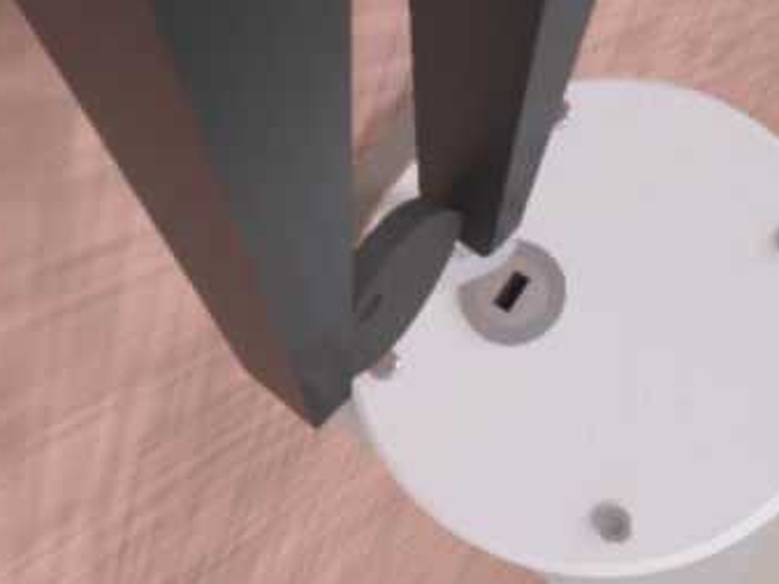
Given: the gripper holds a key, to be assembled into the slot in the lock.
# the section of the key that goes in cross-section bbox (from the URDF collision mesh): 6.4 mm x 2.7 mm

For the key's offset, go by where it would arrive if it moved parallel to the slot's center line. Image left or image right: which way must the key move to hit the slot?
Image left

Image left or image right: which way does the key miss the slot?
Image right

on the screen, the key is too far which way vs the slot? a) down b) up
b

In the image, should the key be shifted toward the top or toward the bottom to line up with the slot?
Toward the bottom

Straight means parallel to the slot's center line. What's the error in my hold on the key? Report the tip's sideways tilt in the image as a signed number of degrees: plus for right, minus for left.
11.3°

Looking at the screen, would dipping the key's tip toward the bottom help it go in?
Yes

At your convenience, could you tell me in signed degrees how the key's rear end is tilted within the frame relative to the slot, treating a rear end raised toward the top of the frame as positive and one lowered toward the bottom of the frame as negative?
-22.3°

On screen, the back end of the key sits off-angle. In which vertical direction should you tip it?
Up
